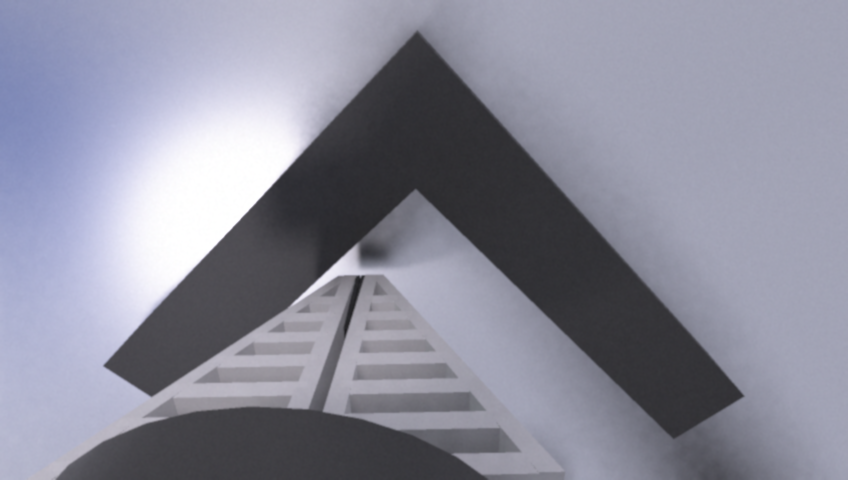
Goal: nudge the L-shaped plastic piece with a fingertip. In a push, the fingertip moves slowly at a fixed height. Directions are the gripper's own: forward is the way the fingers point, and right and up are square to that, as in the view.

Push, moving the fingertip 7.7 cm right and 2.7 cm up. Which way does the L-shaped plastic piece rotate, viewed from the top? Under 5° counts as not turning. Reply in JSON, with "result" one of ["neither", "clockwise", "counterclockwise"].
{"result": "neither"}

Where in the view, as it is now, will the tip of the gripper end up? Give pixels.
[656, 186]

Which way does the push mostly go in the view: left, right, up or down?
right

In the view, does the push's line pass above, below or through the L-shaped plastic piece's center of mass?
Through it

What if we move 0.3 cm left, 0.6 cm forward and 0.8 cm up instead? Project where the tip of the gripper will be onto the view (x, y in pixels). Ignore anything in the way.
[353, 248]

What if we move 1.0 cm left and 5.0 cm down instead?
[340, 424]

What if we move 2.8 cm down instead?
[368, 367]
